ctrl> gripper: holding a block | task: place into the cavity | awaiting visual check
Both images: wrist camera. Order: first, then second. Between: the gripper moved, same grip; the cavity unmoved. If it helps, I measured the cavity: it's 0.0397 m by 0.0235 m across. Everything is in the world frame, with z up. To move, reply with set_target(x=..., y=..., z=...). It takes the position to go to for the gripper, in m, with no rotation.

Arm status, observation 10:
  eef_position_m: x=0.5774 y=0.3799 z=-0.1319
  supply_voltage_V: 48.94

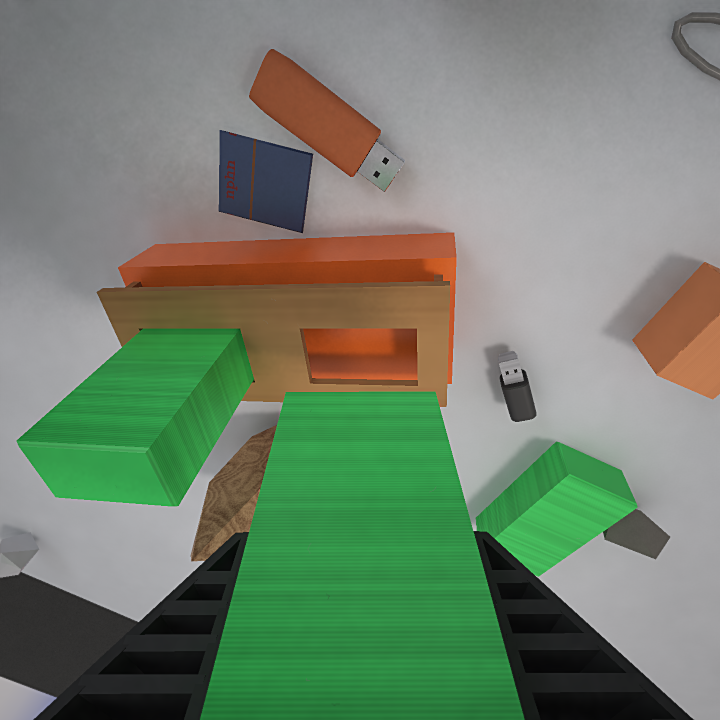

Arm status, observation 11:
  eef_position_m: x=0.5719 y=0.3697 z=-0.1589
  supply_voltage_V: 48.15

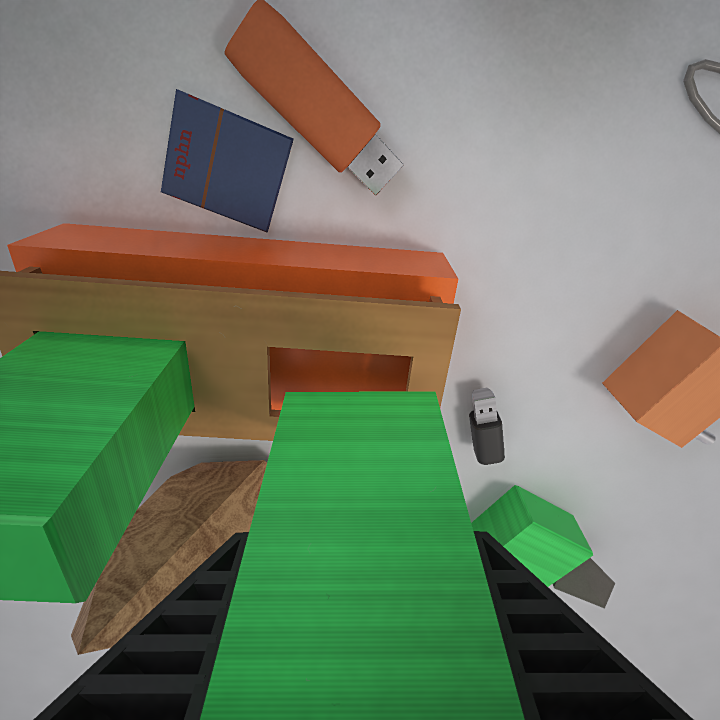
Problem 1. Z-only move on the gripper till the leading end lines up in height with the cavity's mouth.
set_target(x=0.5719, y=0.3697, z=-0.1687)
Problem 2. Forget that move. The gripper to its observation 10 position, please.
set_target(x=0.5774, y=0.3799, z=-0.1319)
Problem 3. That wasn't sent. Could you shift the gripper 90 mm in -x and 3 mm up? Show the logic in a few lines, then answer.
Now at x=0.5719 y=0.3697 z=-0.1589
Move by x=-0.0900 y=0.0000 z=0.0030
x: 0.5719 - 0.0900 = 0.4819
y: 0.3697 + 0.0000 = 0.3697
z: -0.1589 + 0.0030 = -0.1559
=> set_target(x=0.4819, y=0.3697, z=-0.1559)
